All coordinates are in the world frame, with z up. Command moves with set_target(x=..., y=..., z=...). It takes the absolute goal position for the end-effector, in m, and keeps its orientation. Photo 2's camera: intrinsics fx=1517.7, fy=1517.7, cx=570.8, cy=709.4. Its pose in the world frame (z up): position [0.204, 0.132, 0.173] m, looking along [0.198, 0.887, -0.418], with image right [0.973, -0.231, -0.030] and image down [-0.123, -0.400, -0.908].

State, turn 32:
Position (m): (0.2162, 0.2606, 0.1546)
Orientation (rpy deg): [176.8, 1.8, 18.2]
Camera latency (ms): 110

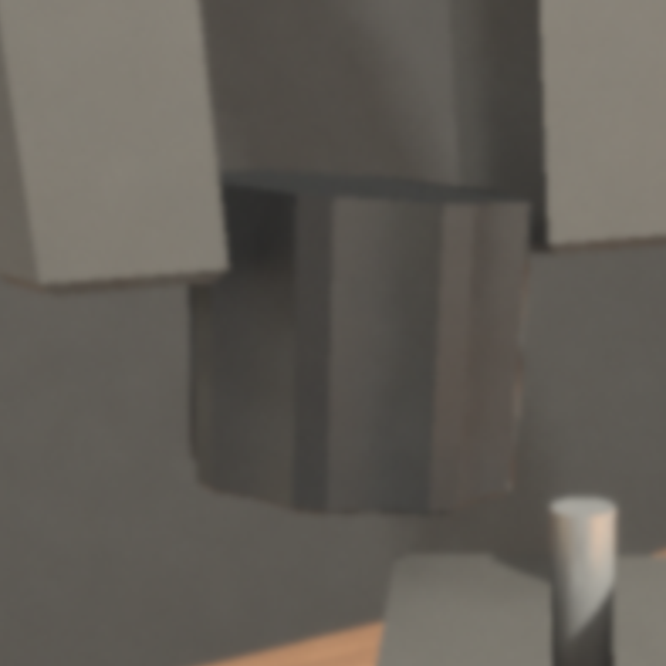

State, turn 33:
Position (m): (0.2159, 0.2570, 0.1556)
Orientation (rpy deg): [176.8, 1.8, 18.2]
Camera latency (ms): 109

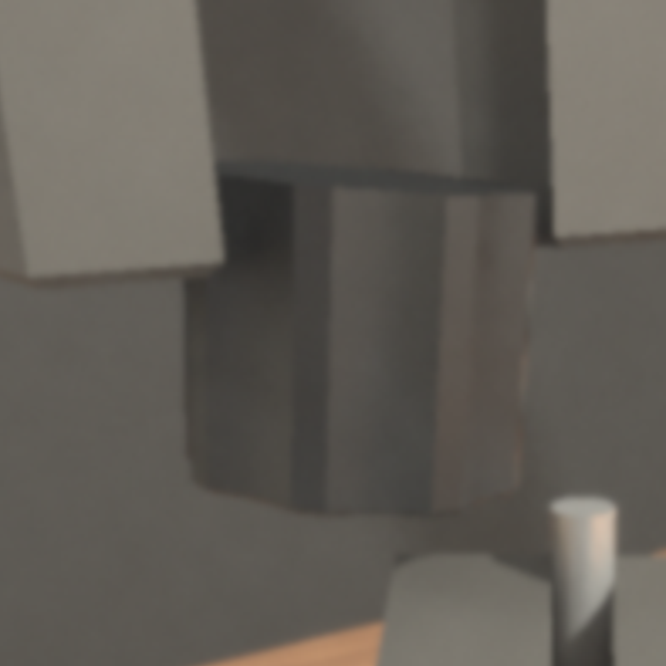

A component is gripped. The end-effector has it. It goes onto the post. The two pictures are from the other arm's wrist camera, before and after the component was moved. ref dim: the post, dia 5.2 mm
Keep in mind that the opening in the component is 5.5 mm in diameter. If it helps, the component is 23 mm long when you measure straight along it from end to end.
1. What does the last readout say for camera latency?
109 ms

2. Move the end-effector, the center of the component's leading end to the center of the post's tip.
set_target(x=0.2342, y=0.2513, z=0.1525)

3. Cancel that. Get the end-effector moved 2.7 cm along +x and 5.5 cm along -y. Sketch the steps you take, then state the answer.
Now at (0.2159, 0.2570, 0.1556)
Move by (0.0270, -0.0550, 0.0000)
x: 0.2159 + 0.0270 = 0.2429
y: 0.2570 - 0.0550 = 0.2020
z: 0.1556 + 0.0000 = 0.1556
Final answer: set_target(x=0.2429, y=0.2020, z=0.1556)

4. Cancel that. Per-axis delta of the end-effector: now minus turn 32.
(-0.0003, -0.0036, 0.0010)
